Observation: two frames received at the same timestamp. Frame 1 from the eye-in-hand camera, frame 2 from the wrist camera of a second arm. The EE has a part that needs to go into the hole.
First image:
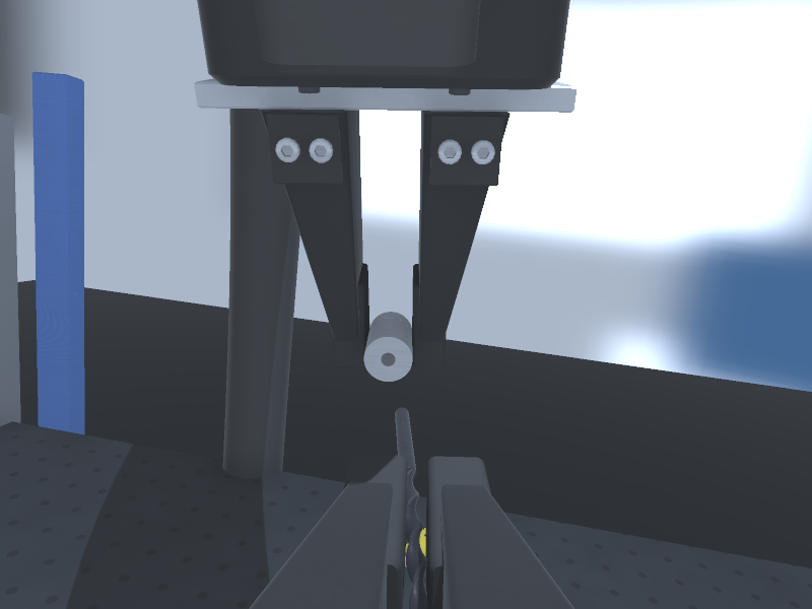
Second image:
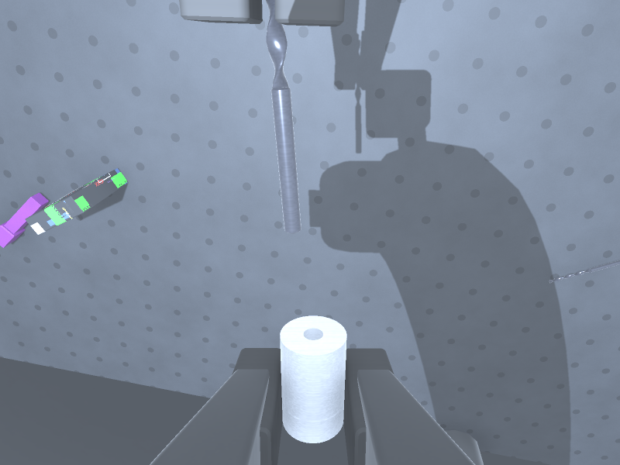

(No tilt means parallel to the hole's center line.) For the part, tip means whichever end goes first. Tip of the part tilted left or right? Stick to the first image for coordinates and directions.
Left

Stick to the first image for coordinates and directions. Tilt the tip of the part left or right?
Right

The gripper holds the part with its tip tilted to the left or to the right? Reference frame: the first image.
The tip is tilted to the left.

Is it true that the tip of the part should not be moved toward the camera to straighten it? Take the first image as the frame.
No

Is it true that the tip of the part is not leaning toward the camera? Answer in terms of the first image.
Yes

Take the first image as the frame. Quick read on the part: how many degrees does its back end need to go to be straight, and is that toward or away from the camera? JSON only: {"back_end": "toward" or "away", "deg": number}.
{"back_end": "away", "deg": 4}

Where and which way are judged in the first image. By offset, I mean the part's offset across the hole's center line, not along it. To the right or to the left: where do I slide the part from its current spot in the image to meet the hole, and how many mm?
To the left, 4.7 mm

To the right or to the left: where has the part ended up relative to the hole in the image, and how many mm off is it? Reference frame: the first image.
To the right, 4.7 mm

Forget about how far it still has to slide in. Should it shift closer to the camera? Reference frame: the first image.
Yes
